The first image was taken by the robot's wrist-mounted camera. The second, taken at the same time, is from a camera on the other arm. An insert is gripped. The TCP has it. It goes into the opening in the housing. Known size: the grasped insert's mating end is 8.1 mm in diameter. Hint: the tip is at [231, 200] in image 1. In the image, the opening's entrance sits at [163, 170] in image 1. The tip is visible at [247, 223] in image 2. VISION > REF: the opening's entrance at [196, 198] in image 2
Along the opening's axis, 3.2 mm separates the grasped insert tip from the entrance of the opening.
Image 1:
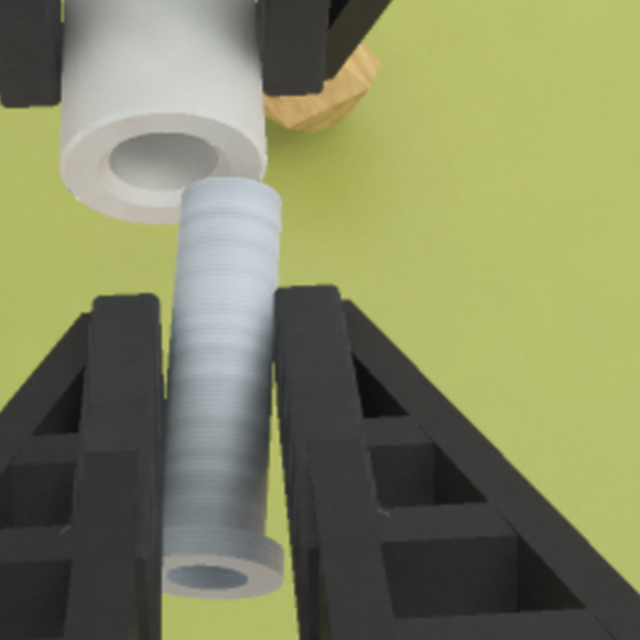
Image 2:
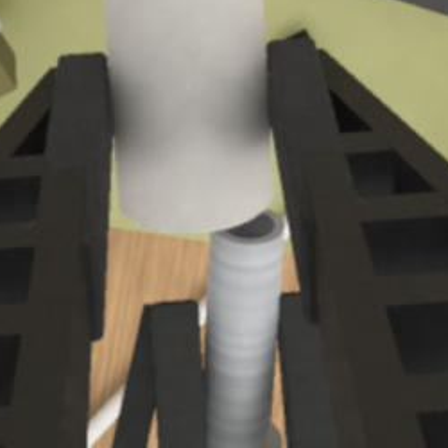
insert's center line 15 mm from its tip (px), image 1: [219, 379]
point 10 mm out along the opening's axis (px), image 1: [165, 278]
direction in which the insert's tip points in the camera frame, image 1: [0.04, -0.82, 0.58]
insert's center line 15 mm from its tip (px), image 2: [240, 343]
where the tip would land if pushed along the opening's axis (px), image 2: [245, 195]
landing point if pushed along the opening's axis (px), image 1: [229, 166]
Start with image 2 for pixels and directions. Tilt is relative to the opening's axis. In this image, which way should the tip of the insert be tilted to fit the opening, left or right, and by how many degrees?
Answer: Left, 6 degrees
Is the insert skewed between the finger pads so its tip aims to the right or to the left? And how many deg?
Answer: 6° right
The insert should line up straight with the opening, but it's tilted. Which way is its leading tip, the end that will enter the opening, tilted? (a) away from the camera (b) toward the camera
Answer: b
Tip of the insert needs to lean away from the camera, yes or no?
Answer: Yes
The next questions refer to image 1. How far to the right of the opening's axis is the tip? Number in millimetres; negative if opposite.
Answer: 5.4
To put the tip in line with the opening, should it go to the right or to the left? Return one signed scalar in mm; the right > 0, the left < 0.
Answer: -5.4
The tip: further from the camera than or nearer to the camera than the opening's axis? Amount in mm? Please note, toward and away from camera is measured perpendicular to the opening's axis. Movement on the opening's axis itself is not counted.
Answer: 0.2 mm nearer
